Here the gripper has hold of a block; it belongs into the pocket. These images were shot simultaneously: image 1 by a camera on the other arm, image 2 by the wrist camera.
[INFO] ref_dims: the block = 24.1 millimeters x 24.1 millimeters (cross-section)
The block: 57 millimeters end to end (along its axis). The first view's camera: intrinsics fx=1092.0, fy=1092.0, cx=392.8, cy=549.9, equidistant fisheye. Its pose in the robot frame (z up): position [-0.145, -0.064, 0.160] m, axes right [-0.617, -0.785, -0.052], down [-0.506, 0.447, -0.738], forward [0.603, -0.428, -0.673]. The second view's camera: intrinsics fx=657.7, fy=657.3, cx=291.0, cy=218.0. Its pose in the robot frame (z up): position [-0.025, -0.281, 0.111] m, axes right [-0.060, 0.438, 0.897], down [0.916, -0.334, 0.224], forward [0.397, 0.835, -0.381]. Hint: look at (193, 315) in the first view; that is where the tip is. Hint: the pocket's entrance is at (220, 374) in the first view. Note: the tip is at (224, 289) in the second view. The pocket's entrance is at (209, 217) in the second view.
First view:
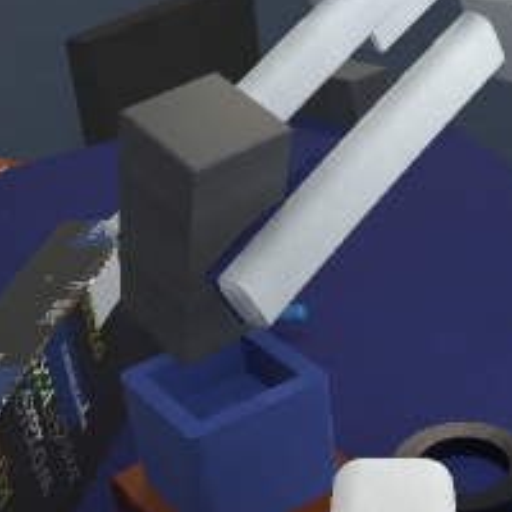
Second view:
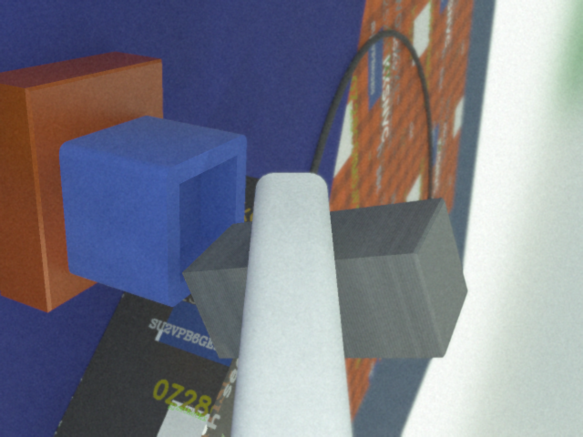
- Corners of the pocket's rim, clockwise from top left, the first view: (144, 374), (239, 331), (300, 374), (199, 421)
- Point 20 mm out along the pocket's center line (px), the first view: (207, 295)
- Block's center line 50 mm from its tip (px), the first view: (203, 143)
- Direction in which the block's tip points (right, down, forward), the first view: [-0.17, 0.52, 0.84]
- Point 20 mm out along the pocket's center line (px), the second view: (281, 236)
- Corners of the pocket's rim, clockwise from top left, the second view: (179, 184), (237, 155), (234, 245), (180, 284)
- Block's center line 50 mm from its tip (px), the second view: (415, 276)
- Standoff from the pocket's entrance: 6.8 mm
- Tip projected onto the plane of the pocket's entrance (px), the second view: (201, 281)
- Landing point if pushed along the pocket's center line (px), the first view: (198, 340)
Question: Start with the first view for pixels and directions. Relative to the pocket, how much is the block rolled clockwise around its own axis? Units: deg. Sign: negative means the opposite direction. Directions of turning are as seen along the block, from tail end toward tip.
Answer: -7.7
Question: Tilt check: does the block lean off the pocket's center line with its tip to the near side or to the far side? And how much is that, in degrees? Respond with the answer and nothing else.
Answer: Far side, 18.4°
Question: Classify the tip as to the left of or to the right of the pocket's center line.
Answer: Left
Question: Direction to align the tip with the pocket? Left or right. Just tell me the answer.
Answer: Right
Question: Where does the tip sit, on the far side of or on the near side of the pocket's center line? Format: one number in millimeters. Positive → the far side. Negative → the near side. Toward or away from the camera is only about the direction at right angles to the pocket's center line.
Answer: 16.5
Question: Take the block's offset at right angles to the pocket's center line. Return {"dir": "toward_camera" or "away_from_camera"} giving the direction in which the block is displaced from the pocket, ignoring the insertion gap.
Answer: {"dir": "away_from_camera"}
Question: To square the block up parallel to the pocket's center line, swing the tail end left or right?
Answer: Left
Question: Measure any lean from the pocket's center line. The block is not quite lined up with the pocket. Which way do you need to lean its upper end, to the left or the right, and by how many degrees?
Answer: To the left, 8.9°
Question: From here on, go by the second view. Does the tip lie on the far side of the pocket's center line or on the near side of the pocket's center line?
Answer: Far side
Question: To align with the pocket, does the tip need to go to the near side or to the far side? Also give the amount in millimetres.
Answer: Near side, 5.2 mm
